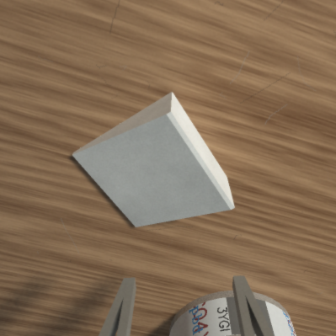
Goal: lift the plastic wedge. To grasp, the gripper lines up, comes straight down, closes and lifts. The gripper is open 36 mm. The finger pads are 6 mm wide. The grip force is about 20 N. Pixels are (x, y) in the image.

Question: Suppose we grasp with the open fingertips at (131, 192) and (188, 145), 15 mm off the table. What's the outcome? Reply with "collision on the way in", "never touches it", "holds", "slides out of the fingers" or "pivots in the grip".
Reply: collision on the way in
